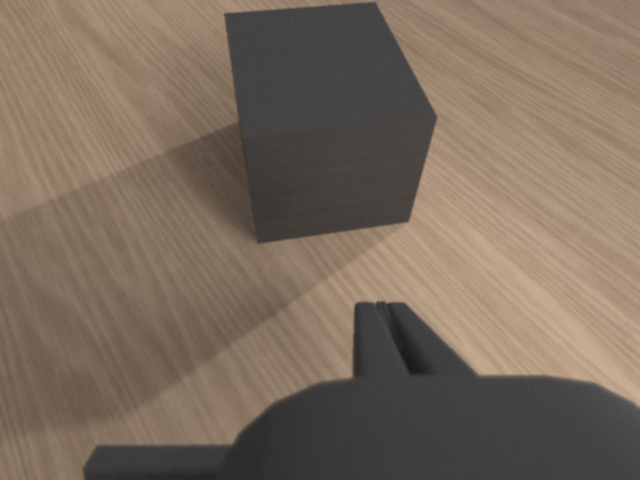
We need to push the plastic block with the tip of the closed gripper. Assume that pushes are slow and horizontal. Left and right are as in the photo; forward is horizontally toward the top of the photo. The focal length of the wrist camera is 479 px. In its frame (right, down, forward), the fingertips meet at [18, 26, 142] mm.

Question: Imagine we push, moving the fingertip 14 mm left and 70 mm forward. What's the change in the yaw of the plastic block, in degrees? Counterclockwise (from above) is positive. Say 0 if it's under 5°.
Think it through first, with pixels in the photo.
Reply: The push goes from [379, 327] to [329, 161].
In the photo, it goes mostly up.
The center of mass is at [318, 119]. Projected to the push's height, it's at [317, 125].
The push's line passes through the center of mass.
Pushing up, through the center of mass, slides it with almost no turn.
Answer: 0

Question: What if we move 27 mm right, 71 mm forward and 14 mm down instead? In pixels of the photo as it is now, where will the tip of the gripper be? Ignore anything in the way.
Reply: [428, 187]

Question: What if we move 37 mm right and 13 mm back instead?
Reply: [513, 371]

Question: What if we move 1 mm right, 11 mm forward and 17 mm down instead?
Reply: [374, 320]

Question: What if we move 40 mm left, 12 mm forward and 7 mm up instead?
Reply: [244, 276]
